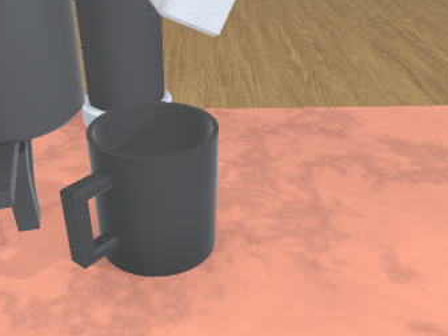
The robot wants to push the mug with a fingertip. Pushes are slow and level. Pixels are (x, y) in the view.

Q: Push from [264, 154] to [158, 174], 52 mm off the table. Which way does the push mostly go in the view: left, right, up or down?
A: left

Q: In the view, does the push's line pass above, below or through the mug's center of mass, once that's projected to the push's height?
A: Through it

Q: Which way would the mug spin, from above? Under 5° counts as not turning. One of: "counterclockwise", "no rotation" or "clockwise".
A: no rotation
